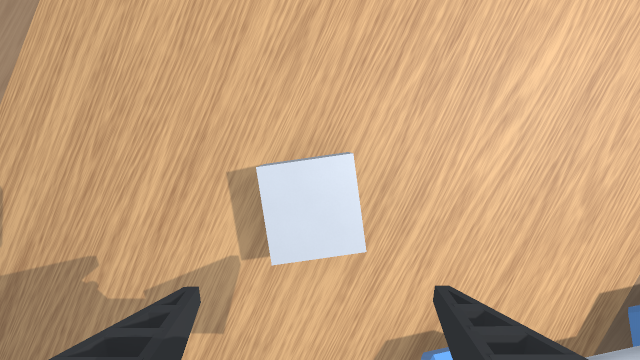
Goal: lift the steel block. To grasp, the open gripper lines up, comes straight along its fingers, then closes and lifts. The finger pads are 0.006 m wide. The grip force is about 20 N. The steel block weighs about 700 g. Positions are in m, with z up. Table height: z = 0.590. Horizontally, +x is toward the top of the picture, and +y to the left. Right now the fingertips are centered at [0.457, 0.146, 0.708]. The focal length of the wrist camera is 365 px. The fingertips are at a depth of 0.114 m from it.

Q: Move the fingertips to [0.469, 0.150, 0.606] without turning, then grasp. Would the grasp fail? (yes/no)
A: no
